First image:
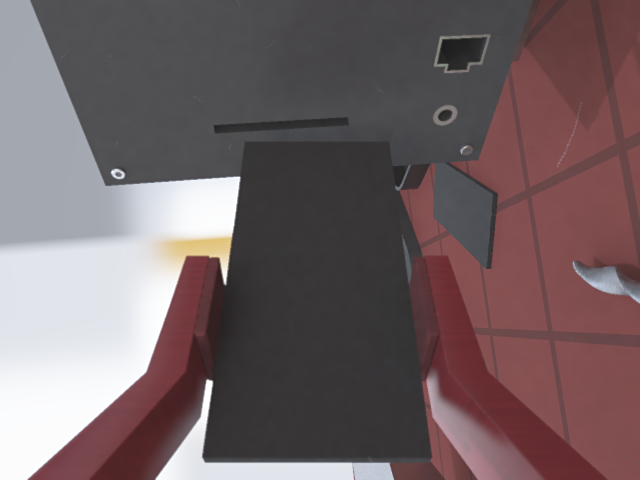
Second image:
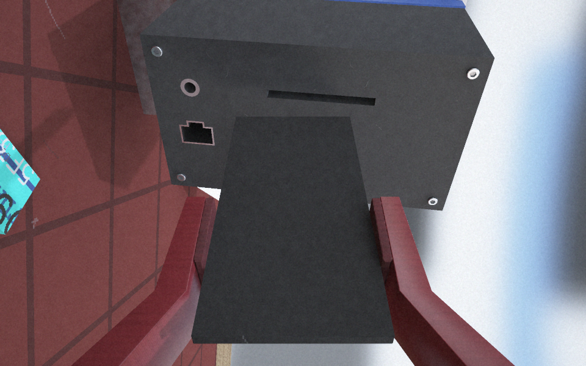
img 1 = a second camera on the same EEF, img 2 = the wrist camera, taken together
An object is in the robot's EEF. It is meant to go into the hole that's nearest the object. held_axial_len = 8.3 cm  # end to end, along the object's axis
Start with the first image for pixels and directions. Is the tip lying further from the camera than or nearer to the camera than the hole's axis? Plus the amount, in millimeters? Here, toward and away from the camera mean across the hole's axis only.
Nearer, 1.4 mm

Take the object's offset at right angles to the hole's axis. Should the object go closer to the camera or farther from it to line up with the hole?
Farther

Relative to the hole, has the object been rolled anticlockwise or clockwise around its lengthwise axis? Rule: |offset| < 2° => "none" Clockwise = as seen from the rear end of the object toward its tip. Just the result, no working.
none

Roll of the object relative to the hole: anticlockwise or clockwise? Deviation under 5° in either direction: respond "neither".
neither
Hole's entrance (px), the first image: (282, 125)
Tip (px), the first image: (317, 145)
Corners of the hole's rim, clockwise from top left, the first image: (213, 125), (350, 116), (349, 125), (214, 133)
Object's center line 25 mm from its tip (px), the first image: (317, 212)
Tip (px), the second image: (293, 119)
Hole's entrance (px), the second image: (320, 97)
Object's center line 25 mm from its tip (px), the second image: (293, 162)
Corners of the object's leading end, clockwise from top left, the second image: (236, 116), (349, 116), (349, 123), (236, 123)
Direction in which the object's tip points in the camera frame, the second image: [0.00, -0.64, 0.77]
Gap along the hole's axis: 12.7 mm
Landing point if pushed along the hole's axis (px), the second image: (297, 102)
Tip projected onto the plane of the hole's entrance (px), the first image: (311, 116)

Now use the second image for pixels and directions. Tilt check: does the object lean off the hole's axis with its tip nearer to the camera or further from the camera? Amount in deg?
Further, 1°

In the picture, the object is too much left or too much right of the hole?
Too much left
